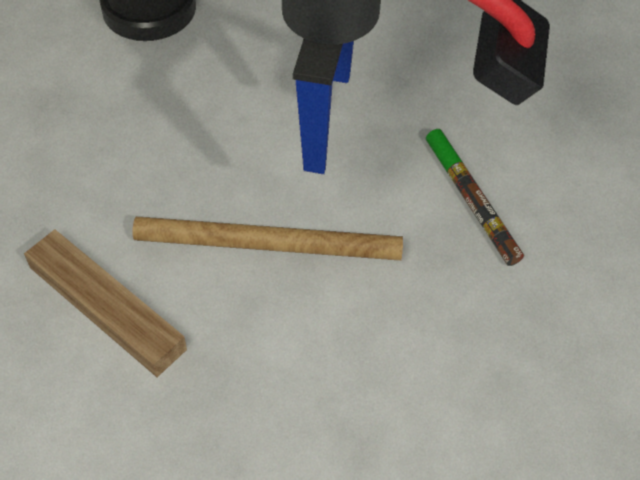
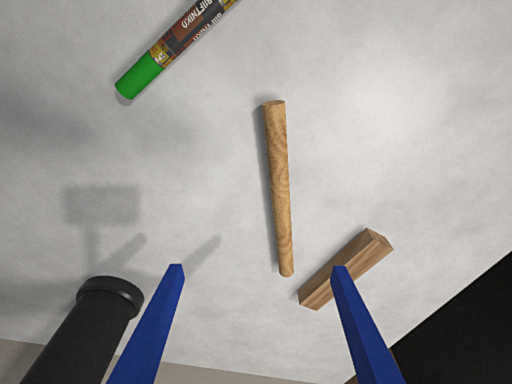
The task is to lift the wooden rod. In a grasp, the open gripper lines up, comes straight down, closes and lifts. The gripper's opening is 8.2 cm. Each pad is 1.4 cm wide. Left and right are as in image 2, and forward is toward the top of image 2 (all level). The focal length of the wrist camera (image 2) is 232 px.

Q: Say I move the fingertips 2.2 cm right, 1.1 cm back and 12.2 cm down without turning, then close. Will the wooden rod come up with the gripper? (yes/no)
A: yes
